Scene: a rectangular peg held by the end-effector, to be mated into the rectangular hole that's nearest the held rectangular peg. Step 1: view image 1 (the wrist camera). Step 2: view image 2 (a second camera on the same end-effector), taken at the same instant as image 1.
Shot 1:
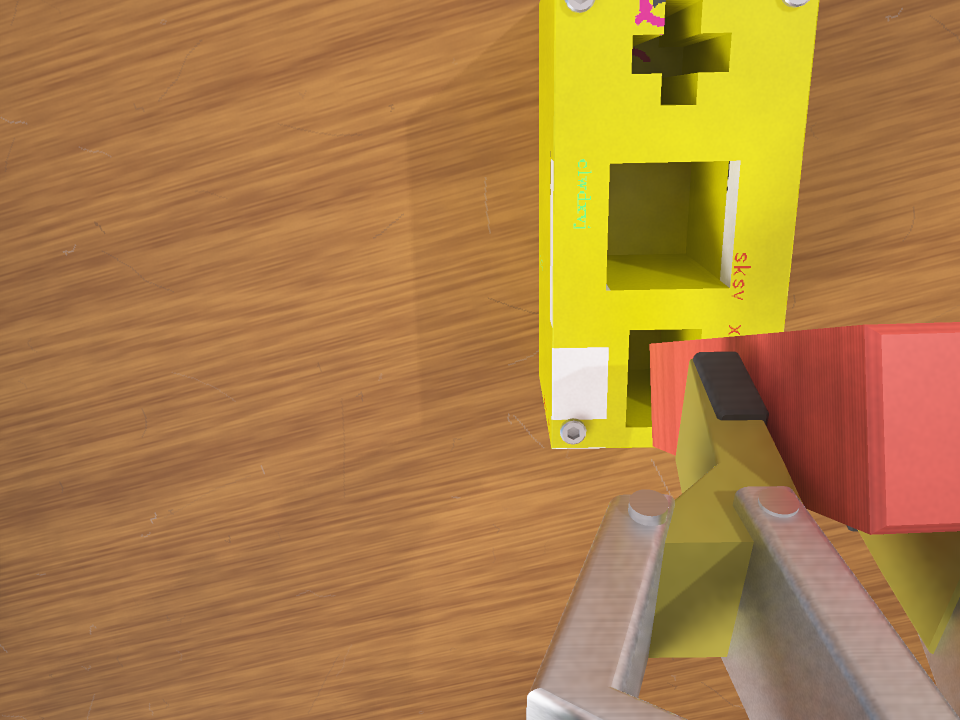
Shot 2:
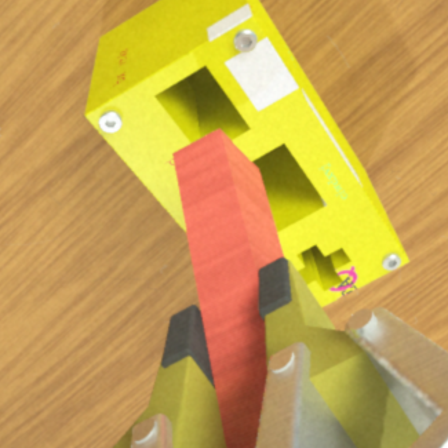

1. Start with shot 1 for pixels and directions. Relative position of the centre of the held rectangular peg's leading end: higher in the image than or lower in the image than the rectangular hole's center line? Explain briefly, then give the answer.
Tip at [681, 393], rectangular hole at [662, 379]
Gap along the axis ≈ 20.2 mm
Pushed straight in, it lands at [663, 365]
Its miss has a component of 14.1 px up in the image
Scale that way ≈ 3.71 px/mm
Offset = 14.1 / 3.71 = 3.8 mm
=> Higher
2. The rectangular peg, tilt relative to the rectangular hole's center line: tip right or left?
Left
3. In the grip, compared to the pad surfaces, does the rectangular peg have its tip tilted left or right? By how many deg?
4° left
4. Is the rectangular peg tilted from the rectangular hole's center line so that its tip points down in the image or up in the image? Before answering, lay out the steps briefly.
Tip at [681, 393]
50 mm back along its center line: [775, 406]
If it were straight, that would be at [751, 501]
The difference has a component of 88.6 px up in the image
At about 5.53 px/mm, that's 88.6 / 5.53 = 16.0 mm
Its back end leans asin(16.0 / 50) = 19° that way, so its tip points down in the image
=> Down
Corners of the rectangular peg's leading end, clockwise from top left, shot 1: [653, 349], [707, 347], [709, 438], [656, 440]
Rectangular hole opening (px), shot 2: [203, 113]
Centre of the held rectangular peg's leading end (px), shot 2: [216, 158]
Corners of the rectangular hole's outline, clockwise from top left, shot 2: [153, 96], [205, 64], [251, 129], [202, 157]
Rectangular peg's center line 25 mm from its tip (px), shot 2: [234, 234]
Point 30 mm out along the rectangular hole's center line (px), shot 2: [211, 169]
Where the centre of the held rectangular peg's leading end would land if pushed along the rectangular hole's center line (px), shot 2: [211, 121]
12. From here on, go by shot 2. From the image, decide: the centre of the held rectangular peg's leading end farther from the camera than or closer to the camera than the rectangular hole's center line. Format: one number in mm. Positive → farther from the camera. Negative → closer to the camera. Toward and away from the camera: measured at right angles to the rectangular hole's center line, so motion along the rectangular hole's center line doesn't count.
3.4
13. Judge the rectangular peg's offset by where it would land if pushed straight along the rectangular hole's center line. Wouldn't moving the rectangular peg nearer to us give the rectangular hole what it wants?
Yes
